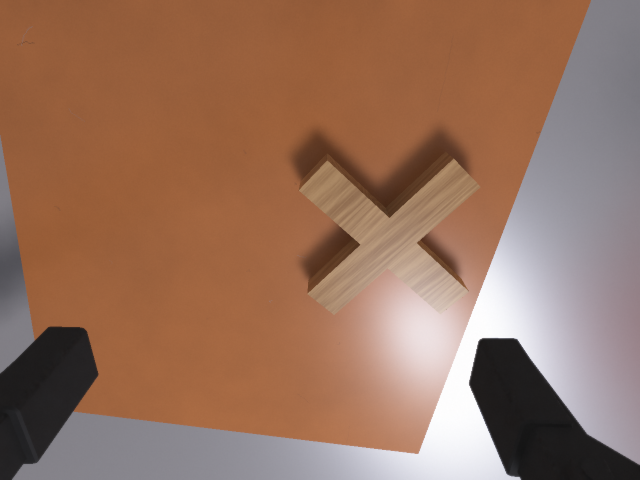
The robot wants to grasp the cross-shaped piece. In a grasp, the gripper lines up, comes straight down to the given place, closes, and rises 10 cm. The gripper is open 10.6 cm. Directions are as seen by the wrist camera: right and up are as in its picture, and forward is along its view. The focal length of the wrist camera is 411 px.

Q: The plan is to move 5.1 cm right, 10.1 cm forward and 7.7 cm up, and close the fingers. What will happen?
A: It slips out as the fingers close.

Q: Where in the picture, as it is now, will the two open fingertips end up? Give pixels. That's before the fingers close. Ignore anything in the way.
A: (296, 153) and (498, 158)

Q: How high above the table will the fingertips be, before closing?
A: 0.6 cm

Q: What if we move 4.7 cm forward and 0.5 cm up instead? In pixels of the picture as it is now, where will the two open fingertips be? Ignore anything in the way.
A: (159, 308) and (428, 315)

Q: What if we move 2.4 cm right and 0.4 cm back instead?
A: (176, 356) and (567, 366)

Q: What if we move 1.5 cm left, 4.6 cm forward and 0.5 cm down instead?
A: (119, 333) and (390, 340)

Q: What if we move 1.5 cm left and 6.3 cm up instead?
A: (40, 127) and (418, 135)

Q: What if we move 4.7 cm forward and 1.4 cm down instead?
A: (159, 355) and (428, 362)

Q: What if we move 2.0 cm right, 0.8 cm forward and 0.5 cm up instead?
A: (174, 326) and (528, 335)

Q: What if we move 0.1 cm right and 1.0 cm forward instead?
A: (114, 343) and (464, 352)

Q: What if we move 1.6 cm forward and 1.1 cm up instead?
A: (120, 303) and (454, 311)
